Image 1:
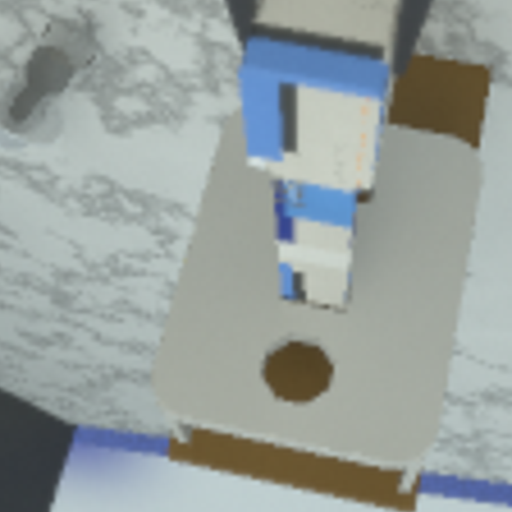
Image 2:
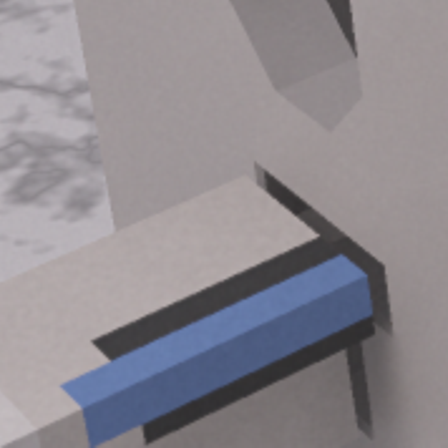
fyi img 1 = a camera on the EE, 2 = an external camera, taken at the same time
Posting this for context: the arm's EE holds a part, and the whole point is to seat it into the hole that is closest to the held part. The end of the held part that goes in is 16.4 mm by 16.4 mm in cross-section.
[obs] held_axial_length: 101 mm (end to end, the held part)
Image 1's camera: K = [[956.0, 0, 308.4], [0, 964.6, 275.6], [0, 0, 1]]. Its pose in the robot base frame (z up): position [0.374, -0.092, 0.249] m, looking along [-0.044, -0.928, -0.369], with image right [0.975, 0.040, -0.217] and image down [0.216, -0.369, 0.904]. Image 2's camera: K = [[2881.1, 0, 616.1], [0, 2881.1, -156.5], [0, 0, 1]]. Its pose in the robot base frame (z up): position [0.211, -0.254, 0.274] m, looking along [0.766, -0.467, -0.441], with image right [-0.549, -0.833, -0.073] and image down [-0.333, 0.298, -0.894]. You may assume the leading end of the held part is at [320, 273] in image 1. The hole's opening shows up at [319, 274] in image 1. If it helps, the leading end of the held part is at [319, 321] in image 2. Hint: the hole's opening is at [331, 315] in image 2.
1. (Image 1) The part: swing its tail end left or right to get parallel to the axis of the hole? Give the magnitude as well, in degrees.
0 degrees

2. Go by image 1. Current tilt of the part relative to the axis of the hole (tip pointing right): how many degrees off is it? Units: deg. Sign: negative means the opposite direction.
0

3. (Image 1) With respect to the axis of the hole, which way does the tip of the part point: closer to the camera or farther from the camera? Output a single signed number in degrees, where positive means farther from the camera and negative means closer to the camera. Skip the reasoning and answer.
-1
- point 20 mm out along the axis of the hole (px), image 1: [319, 242]
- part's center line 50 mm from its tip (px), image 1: [321, 178]
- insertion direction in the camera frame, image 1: [0.01, 0.38, 0.92]
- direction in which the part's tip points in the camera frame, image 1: [0.00, 0.39, 0.92]
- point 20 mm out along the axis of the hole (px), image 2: [75, 435]
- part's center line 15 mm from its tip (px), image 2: [128, 411]
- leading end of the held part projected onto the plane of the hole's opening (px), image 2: [331, 315]
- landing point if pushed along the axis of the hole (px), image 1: [320, 274]
